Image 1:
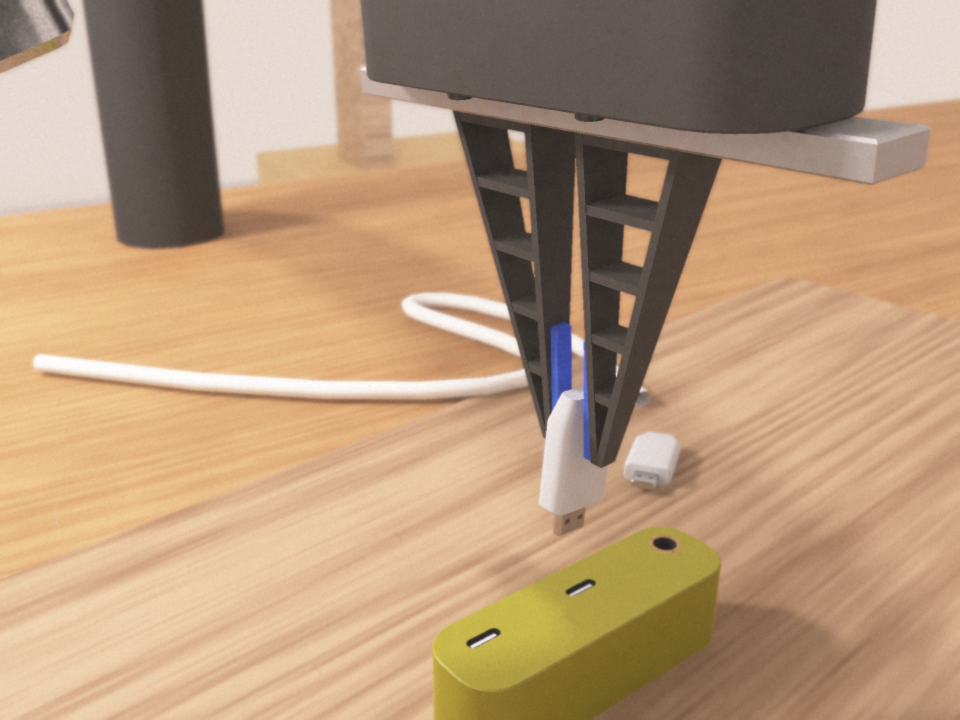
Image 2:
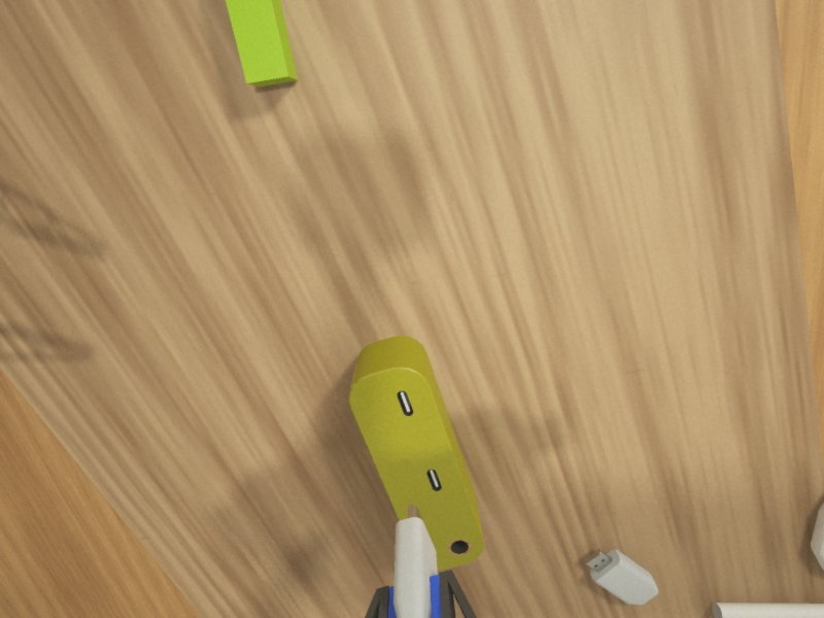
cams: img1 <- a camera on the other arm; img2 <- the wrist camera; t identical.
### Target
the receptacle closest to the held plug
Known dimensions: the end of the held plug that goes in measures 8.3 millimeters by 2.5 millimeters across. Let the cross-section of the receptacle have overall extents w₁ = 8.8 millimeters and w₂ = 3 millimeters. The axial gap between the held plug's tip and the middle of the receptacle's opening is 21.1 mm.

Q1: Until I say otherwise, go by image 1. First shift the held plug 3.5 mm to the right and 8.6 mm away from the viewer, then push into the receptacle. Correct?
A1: No. Swing the held plug's rear end 4° to the left, pivoting on its tip. Then make that move, and slide it straight in.
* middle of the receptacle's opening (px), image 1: (580, 587)
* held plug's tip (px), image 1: (568, 529)
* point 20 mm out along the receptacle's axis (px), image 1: (584, 514)
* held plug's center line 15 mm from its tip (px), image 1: (575, 468)
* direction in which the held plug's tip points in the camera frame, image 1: [-0.07, 0.93, 0.37]
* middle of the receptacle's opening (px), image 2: (434, 480)
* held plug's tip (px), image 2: (415, 514)
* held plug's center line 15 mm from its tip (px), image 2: (416, 566)
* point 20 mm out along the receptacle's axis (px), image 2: (438, 531)
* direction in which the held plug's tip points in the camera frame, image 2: [-0.01, -0.43, 0.90]
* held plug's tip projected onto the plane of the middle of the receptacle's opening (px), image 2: (414, 461)
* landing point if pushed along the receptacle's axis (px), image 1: (564, 609)
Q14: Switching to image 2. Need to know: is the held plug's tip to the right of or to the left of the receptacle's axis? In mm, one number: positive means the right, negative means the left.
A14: -5.7
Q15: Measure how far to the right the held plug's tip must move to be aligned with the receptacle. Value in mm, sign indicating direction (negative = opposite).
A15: 5.7
